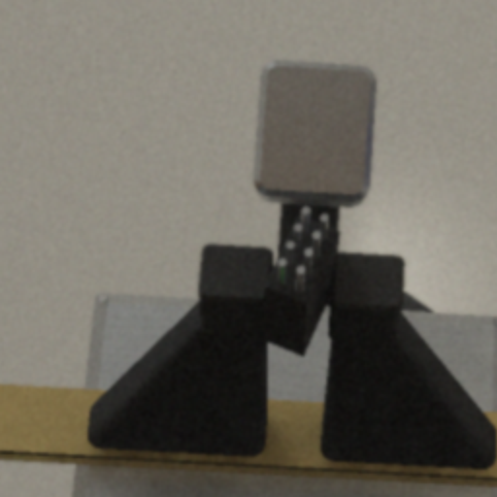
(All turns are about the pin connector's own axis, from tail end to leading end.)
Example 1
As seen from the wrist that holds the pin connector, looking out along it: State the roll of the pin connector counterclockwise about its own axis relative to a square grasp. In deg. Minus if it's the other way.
19
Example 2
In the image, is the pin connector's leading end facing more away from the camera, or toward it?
Toward
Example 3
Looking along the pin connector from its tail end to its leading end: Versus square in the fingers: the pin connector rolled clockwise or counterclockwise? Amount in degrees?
Counterclockwise, 19°
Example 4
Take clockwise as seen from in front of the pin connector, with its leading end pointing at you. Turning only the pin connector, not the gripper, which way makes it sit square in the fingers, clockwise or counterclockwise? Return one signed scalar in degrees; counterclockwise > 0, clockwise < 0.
19
